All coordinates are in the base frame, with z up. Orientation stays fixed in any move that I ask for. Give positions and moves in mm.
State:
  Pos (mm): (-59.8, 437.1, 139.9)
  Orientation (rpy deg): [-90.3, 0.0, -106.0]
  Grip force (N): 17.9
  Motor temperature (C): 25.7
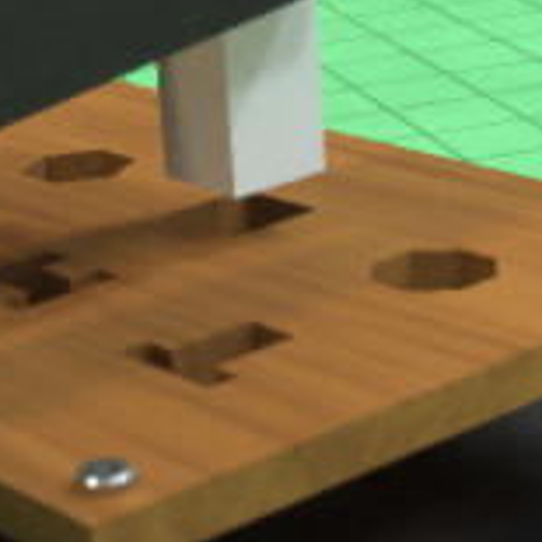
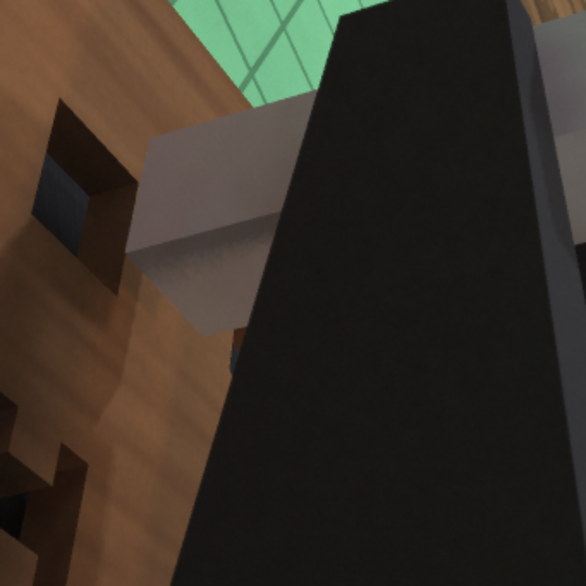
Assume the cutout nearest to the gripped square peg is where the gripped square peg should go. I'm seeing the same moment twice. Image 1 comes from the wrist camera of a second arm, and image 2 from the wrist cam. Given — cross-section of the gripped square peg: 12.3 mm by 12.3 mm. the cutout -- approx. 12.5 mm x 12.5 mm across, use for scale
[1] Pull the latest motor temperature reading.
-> 25.7 C
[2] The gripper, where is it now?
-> (-59.8, 437.1, 139.9)
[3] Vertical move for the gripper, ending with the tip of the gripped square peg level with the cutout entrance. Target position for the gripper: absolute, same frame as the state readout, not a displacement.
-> (-59.8, 437.1, 133.8)
